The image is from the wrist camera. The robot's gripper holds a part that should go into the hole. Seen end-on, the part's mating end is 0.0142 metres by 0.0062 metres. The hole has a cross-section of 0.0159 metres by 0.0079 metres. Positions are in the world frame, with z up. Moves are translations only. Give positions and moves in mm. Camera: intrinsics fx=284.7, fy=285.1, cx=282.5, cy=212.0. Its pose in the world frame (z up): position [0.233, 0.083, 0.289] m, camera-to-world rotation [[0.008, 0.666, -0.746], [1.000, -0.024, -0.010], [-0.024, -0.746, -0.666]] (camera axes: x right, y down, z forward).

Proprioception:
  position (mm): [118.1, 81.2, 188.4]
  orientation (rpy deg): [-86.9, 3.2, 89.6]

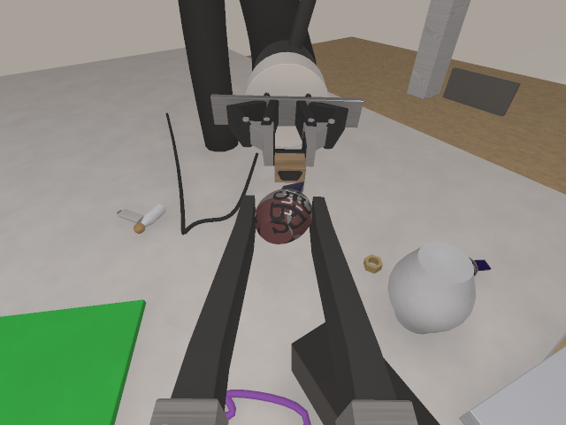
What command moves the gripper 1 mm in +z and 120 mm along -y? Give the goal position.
[118.1, -38.8, 189.4]

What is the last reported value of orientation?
[-86.9, 3.2, 89.6]
